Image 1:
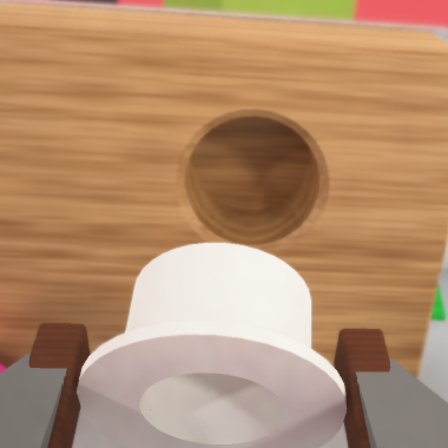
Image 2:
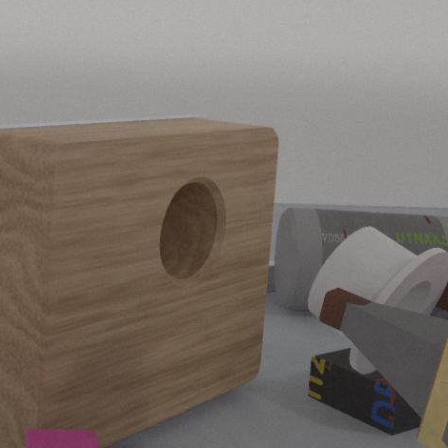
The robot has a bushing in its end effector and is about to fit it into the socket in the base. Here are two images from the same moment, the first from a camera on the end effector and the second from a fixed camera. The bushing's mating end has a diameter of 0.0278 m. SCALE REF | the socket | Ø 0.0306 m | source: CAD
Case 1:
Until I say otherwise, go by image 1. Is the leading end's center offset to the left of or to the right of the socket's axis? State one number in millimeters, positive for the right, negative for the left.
-6
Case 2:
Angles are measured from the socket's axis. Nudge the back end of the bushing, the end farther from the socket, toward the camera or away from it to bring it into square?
Toward the camera
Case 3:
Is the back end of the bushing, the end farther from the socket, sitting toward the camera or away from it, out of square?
Away from it
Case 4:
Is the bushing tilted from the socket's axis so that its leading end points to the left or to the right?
right
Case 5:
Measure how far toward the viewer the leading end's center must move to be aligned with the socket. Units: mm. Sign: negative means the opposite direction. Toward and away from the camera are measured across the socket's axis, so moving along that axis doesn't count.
0
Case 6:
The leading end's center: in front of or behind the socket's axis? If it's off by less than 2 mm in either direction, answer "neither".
neither
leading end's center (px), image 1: (223, 303)
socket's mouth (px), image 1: (252, 187)
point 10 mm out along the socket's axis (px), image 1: (253, 204)
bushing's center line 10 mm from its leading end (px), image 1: (218, 356)
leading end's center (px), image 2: (343, 270)
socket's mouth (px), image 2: (194, 232)
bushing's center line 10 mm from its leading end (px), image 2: (374, 292)
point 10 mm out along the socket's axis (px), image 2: (221, 238)
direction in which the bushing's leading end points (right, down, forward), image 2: [-0.63, -0.50, 0.60]
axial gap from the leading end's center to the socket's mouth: 52 mm
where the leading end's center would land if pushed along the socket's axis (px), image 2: (183, 234)
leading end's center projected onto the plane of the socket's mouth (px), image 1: (227, 185)
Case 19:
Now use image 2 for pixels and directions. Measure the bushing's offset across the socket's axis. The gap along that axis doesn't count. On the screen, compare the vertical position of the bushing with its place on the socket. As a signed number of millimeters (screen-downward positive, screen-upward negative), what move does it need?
-1 mm
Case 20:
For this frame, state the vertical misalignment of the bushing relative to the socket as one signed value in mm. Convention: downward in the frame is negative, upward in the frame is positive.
-1 mm
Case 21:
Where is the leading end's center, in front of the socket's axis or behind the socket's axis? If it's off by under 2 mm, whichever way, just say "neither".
in front
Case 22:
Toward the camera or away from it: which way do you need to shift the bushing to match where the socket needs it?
Away
